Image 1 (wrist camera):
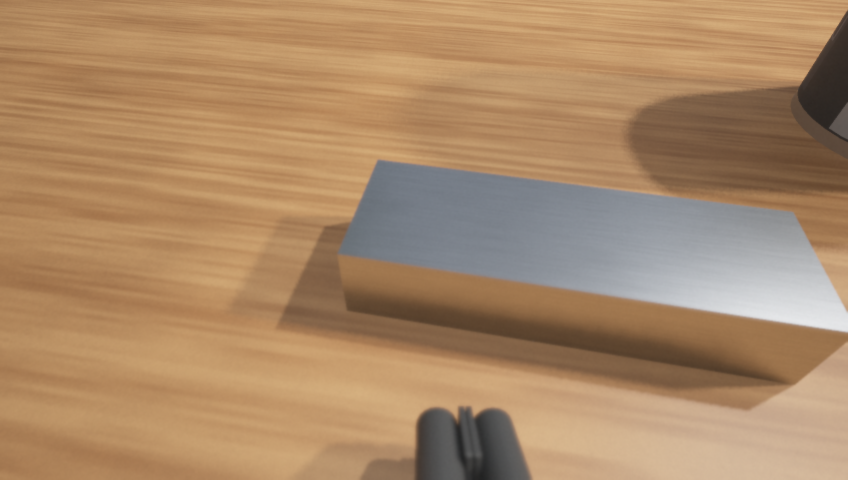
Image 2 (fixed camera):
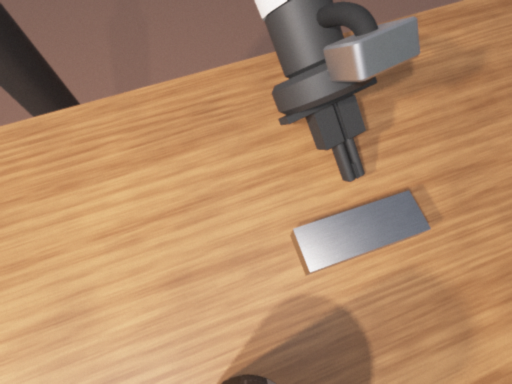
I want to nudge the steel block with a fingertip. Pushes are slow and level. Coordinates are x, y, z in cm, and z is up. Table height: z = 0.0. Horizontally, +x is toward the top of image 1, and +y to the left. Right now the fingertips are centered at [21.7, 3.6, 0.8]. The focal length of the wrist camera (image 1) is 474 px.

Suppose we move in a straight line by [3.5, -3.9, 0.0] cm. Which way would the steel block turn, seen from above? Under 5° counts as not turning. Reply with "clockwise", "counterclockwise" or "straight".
counterclockwise
